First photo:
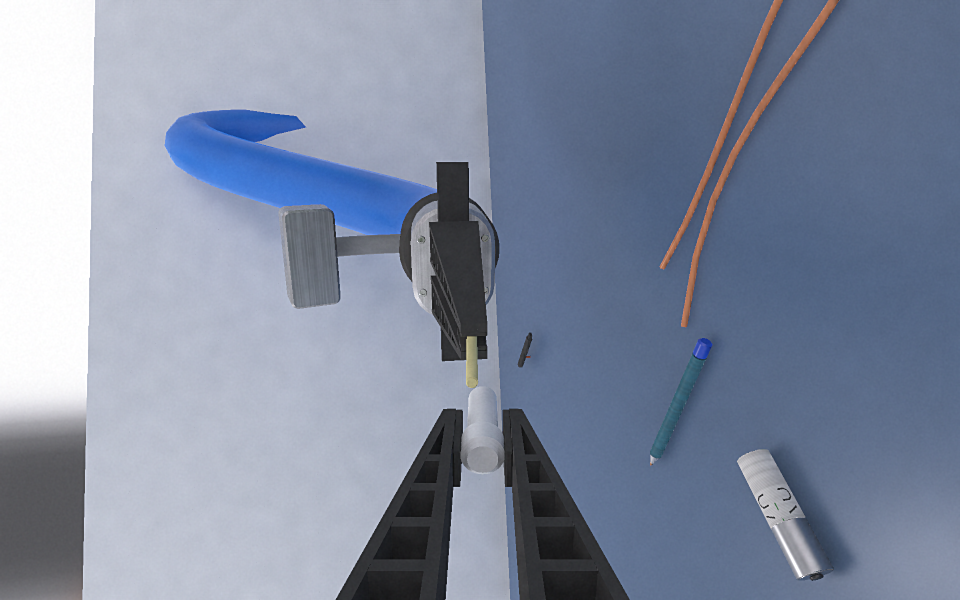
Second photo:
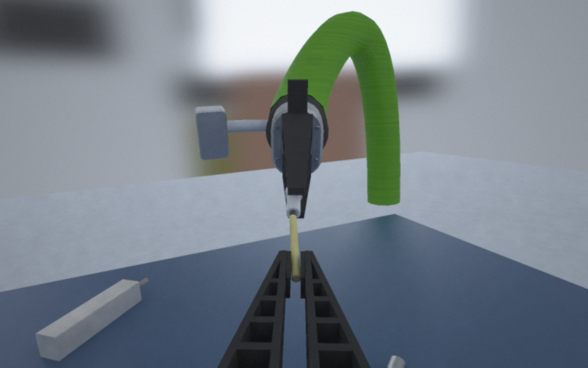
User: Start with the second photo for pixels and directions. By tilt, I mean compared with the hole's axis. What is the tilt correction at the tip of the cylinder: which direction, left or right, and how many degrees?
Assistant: Right, 2°
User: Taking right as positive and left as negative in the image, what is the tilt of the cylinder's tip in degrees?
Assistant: -2°
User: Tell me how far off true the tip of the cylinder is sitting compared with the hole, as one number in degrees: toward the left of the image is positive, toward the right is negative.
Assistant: 2°
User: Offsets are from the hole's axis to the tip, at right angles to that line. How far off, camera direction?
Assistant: 3.7 mm too close to the camera.
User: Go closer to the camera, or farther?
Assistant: Farther.
